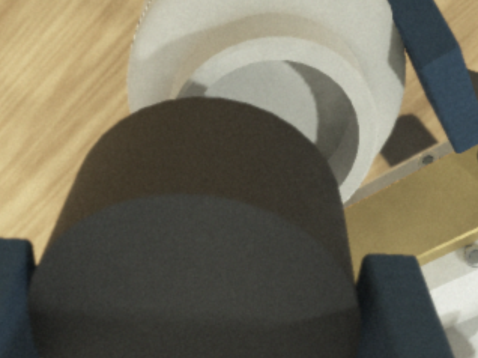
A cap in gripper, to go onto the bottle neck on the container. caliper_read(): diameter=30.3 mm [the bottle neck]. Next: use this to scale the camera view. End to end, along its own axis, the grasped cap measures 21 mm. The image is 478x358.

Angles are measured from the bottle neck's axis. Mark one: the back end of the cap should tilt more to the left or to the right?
right
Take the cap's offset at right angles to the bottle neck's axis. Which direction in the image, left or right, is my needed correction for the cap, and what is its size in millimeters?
Right, 9.3 mm
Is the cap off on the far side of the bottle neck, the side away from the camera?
Yes
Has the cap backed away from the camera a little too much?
Yes
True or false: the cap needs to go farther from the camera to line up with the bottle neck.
False
